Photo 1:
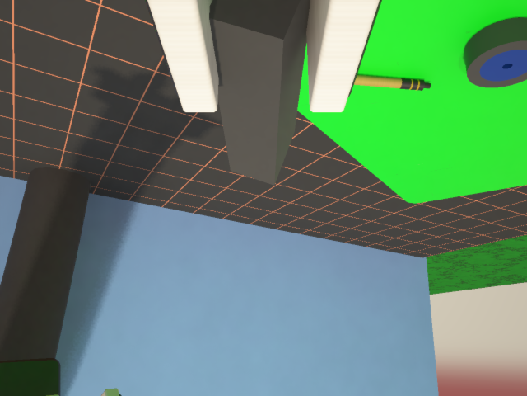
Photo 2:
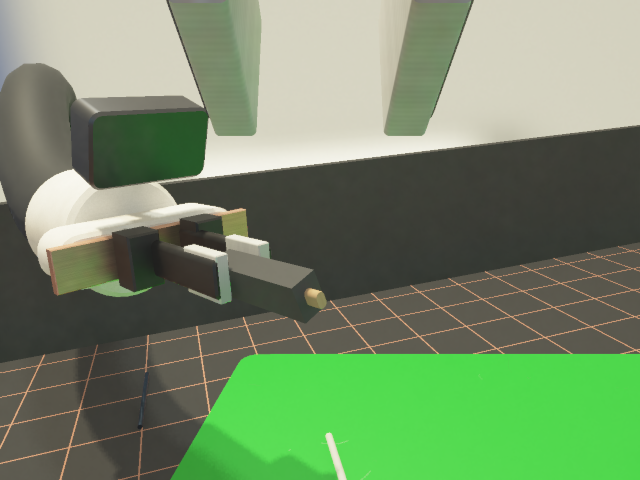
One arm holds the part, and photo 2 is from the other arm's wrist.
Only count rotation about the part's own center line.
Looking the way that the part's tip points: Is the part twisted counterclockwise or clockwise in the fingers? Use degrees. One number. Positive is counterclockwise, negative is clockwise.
-20
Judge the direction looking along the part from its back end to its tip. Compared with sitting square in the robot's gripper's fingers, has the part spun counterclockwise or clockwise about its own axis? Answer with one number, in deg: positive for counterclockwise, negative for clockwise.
-20
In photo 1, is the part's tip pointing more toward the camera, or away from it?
away
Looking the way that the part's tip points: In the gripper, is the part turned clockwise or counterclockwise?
clockwise
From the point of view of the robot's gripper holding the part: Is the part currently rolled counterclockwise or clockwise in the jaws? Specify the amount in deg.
20° clockwise
